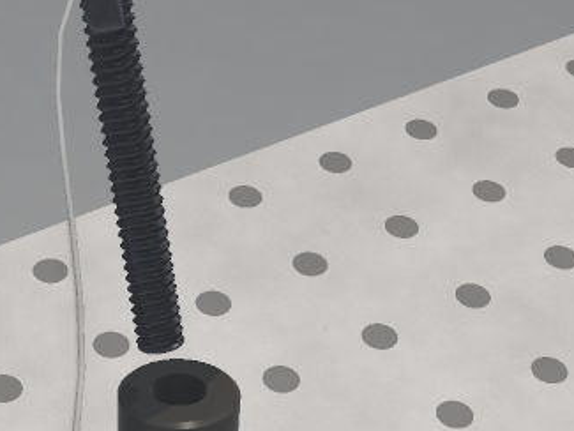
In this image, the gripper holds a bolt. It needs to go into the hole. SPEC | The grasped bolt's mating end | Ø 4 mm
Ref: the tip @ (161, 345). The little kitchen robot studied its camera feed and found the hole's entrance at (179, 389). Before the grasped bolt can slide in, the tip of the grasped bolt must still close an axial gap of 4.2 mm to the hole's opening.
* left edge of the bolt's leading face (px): (137, 348)
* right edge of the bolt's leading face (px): (185, 342)
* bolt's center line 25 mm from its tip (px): (109, 20)
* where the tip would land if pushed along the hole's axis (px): (160, 389)
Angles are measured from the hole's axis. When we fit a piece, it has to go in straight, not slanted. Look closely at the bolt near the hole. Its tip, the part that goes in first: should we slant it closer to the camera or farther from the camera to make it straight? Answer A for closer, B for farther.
B
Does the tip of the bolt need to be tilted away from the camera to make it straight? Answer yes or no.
yes
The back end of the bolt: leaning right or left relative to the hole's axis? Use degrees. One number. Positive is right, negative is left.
-10
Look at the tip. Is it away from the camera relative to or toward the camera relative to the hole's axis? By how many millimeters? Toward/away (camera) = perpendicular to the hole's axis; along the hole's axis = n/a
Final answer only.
toward, 0.1 mm
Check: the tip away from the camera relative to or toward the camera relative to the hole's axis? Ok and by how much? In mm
toward, 0.1 mm
